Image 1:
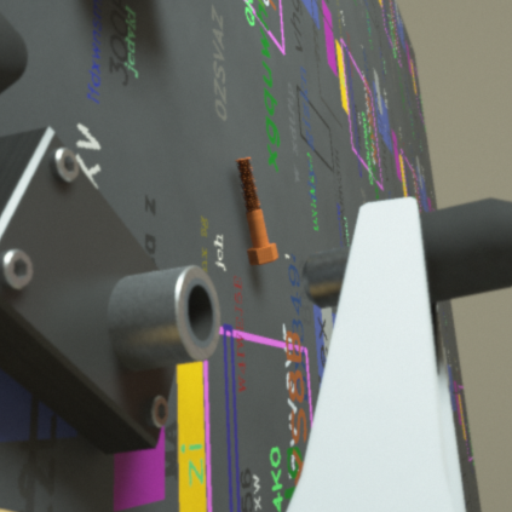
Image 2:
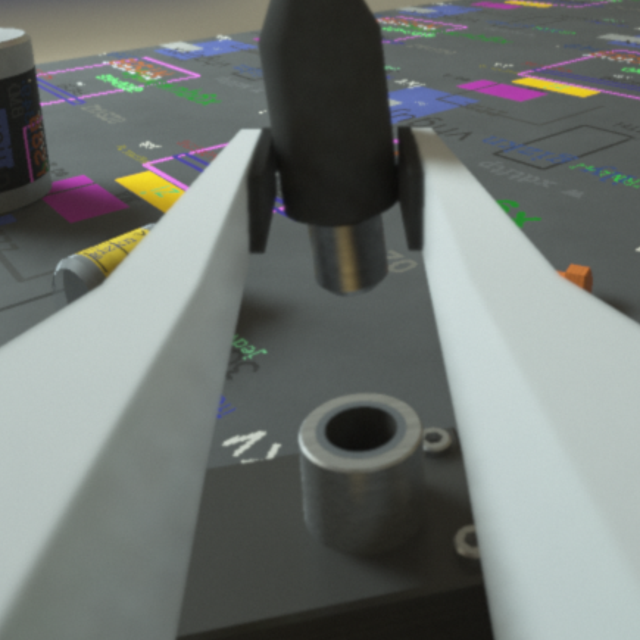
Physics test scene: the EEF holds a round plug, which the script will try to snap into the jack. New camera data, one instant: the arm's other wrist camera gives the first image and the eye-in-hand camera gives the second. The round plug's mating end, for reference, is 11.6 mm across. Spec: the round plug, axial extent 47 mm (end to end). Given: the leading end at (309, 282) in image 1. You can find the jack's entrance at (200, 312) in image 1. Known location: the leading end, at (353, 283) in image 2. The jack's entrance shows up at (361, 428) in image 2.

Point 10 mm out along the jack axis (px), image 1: (245, 305)
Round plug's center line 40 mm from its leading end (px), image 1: (499, 242)
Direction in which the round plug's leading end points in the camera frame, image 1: [-0.95, 0.23, 0.21]
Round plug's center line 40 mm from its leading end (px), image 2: (319, 35)
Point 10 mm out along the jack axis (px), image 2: (357, 373)
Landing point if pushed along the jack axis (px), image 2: (360, 414)
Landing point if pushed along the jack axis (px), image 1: (204, 299)
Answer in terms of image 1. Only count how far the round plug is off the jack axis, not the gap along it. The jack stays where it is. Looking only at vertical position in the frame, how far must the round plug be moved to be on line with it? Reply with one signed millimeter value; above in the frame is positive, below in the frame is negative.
-2.6 mm
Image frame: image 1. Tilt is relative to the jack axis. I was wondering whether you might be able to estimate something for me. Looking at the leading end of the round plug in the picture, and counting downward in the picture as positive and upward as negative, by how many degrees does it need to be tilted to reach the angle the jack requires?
-3°
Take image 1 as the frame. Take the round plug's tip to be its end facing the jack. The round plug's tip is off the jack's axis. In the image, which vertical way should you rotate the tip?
Up
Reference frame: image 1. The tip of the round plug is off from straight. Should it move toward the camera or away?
toward
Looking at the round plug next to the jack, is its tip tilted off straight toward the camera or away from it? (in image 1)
Its tip is tilted off away from the camera.
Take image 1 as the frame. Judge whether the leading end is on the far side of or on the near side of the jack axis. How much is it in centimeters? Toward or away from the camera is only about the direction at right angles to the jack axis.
Far side, 0.28 cm
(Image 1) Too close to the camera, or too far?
Too far.
